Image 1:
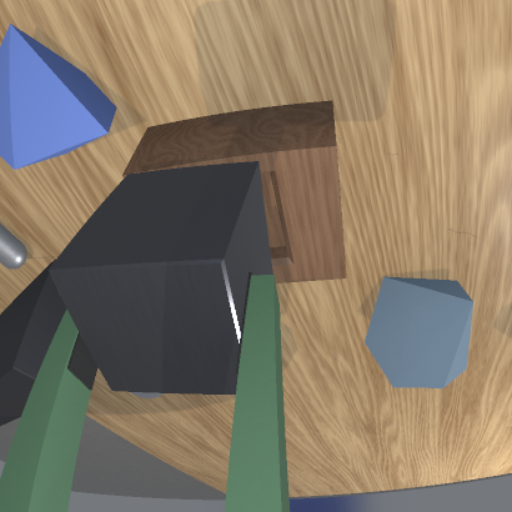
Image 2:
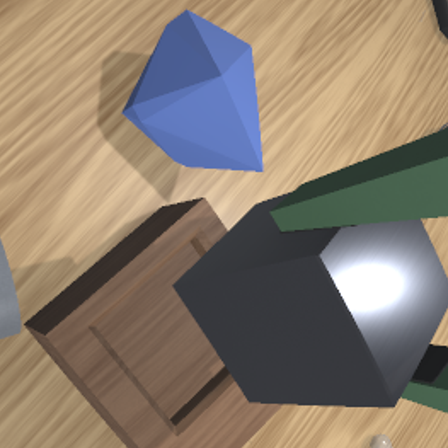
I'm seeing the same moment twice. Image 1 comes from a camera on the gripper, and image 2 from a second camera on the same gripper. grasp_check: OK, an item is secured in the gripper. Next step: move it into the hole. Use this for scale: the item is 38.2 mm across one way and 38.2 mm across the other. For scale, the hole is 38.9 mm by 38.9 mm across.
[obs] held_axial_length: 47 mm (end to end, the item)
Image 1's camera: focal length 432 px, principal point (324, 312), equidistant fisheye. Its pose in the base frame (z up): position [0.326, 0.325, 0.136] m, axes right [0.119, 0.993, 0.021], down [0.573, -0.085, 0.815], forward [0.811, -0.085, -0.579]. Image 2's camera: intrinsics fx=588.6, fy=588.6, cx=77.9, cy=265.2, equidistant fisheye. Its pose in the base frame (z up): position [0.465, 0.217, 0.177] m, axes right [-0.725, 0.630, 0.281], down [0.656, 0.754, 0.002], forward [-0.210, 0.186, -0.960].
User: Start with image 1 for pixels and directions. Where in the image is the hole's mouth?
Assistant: (223, 228)

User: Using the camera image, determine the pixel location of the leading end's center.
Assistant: (202, 225)

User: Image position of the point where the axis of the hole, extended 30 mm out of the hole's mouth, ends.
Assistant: (210, 298)

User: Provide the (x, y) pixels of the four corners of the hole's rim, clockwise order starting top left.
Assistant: (151, 192), (269, 176), (288, 261), (188, 270)

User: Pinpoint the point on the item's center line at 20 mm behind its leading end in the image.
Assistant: (184, 265)

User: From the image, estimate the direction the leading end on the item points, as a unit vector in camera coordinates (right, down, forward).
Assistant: [0.01, -0.66, 0.75]

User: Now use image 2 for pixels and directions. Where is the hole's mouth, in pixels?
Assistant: (189, 333)

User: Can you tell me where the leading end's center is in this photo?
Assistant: (252, 300)

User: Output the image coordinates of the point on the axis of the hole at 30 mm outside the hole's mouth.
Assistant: (246, 346)

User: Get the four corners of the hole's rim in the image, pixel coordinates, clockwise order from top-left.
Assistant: (97, 326), (198, 236), (268, 338), (178, 428)

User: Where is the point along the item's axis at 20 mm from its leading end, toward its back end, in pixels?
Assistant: (307, 292)

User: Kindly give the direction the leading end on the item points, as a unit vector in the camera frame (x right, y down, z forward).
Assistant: [-0.44, 0.15, 0.89]

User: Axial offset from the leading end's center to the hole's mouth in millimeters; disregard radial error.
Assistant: 14.6 mm

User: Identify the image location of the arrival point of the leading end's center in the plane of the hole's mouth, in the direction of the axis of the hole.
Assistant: (225, 297)

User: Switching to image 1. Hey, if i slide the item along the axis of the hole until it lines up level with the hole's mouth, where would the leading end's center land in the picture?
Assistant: (210, 194)

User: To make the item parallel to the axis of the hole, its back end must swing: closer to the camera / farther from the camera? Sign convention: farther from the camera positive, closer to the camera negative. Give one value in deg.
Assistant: 11.7

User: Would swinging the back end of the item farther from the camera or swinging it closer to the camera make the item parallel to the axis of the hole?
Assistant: farther

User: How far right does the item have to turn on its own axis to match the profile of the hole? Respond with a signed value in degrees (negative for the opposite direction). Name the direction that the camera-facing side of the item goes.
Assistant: -3.0

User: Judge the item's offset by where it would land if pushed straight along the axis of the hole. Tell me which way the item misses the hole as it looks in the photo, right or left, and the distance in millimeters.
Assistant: Left, 6.5 millimeters

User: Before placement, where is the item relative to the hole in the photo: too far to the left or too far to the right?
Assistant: It's too far to the left.

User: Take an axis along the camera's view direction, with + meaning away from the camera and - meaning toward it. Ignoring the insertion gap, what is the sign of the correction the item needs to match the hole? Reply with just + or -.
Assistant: +

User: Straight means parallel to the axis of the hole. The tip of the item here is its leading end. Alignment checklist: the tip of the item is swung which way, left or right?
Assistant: right

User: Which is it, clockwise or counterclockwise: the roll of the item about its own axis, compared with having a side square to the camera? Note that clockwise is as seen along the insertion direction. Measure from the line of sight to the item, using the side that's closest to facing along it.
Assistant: counterclockwise

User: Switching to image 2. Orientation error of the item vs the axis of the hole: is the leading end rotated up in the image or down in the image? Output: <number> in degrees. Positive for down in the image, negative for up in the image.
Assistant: 10.2
